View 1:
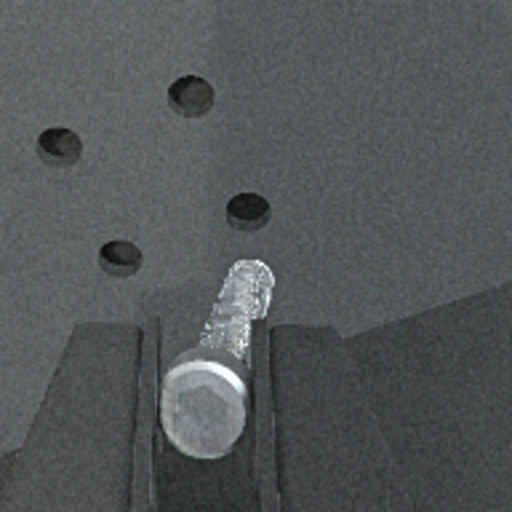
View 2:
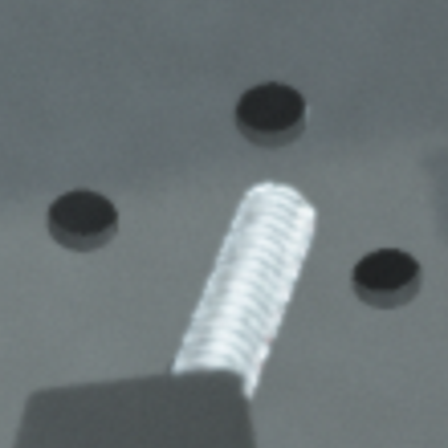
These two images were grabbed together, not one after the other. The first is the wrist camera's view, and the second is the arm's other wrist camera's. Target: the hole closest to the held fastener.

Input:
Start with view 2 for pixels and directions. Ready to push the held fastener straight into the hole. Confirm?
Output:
No. Tilt the held fastener's back end 19° to the right and 10° nearer to the camera, pivoting on its tip. Then slide it straight in.
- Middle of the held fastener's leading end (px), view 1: [251, 281]
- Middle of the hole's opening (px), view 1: [247, 212]
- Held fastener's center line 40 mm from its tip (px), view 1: [204, 405]
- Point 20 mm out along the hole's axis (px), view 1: [252, 304]
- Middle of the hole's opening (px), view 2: [271, 115]
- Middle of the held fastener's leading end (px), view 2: [279, 211]
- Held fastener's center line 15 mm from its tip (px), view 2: [225, 347]
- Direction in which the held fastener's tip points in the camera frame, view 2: [0.33, -0.54, 0.78]
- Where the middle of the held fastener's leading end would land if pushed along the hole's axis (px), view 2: [270, 115]
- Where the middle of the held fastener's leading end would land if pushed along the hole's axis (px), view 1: [247, 211]
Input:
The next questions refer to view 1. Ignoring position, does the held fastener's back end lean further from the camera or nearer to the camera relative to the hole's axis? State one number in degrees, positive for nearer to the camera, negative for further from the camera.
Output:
20
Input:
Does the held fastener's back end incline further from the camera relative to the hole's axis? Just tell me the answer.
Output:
No
